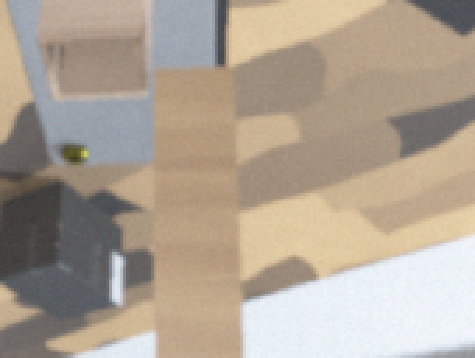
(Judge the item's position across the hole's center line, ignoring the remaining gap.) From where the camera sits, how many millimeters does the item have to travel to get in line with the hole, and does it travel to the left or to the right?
13.9 mm, to the left
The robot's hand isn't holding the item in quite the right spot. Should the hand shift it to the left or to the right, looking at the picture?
It should shift it to the left.
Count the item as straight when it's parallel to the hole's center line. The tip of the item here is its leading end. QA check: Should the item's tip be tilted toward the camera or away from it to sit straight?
The tip should be tilted 5° away from the camera.
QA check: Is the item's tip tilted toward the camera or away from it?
The tip is tilted 5° toward the camera.
